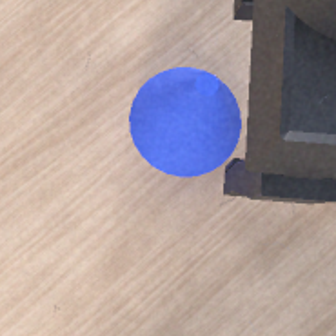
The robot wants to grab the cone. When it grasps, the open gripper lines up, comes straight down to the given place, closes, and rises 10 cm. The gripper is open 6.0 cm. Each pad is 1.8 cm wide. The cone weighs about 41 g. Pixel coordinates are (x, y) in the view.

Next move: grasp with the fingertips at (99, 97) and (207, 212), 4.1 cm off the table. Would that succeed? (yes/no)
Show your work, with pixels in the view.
Way in: clear.
Between the pads: nothing. They close 0.7 cm to the side of it.
Answer: no
